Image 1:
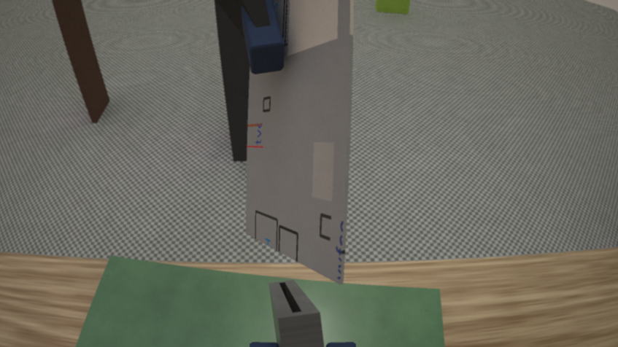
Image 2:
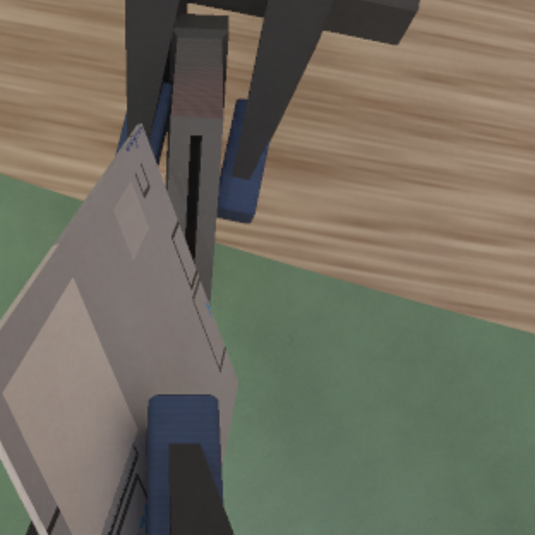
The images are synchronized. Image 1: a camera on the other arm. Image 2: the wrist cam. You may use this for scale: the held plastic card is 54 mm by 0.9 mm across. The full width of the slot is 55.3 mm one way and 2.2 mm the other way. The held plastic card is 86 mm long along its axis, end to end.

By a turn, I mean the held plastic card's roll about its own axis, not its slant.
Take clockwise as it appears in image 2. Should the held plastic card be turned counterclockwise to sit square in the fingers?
no
